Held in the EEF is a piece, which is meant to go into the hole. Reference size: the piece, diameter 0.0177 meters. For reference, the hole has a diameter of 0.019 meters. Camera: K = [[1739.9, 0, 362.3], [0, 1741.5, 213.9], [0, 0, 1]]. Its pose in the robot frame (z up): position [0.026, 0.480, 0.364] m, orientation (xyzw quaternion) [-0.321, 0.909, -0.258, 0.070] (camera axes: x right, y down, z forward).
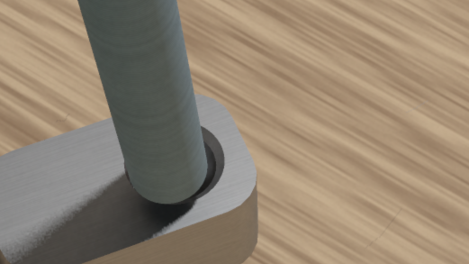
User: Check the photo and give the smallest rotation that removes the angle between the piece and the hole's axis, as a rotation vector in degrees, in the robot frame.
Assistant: [8, 3, 0]

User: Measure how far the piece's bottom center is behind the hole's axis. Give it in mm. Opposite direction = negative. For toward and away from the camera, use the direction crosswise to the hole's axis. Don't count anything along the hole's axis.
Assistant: -6.3

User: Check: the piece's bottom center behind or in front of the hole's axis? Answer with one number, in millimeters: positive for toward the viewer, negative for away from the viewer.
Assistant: +6.3

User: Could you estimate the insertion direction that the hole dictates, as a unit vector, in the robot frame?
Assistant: [0.00, 0.00, -1.00]

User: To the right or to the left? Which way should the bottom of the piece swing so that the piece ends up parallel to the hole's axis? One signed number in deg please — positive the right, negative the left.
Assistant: -3

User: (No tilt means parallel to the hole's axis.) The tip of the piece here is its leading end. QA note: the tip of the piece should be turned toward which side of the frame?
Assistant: Left

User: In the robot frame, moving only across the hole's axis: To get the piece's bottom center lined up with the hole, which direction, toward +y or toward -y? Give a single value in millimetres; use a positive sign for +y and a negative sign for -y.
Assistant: -5.5

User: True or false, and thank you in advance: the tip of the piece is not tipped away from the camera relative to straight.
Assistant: False

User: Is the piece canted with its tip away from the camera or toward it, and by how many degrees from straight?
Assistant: Tip away from the camera, 8°
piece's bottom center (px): (167, 167)
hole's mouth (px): (174, 161)
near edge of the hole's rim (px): (178, 196)
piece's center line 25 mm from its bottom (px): (156, 118)
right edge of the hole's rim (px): (215, 157)
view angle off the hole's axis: 33 degrees
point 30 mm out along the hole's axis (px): (166, 85)
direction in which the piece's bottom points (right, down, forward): [0.00, 0.39, 0.92]
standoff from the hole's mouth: 7.6 mm
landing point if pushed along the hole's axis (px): (169, 185)
